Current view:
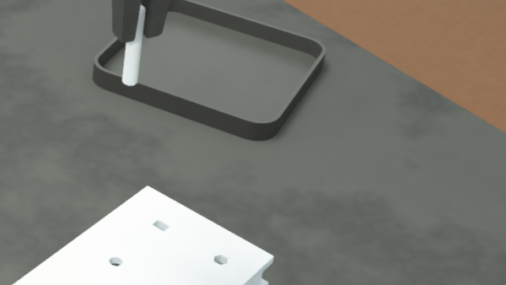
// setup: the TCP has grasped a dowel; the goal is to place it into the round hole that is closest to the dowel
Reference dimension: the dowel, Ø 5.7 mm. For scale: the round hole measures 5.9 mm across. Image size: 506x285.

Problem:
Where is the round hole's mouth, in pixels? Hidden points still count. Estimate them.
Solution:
(116, 260)
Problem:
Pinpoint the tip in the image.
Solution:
(129, 82)
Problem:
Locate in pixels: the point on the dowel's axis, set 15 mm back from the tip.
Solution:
(133, 48)
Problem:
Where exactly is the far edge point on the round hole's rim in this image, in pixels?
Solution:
(116, 256)
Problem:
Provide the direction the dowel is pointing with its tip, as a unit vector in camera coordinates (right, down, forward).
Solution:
[-0.09, 0.81, 0.57]
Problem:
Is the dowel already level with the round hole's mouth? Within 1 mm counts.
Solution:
No
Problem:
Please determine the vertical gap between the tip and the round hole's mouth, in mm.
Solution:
87 mm
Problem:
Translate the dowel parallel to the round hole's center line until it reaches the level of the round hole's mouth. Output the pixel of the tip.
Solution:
(111, 255)
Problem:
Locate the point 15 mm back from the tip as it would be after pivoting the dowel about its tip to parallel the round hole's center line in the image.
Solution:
(133, 48)
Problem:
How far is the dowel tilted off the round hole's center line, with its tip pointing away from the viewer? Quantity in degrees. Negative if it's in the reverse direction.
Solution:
1
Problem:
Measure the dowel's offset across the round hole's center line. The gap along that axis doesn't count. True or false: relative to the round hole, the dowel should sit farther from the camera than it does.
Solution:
False
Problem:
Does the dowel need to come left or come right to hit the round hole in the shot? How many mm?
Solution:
Right, 2 mm
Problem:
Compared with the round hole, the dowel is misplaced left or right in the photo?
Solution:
Left
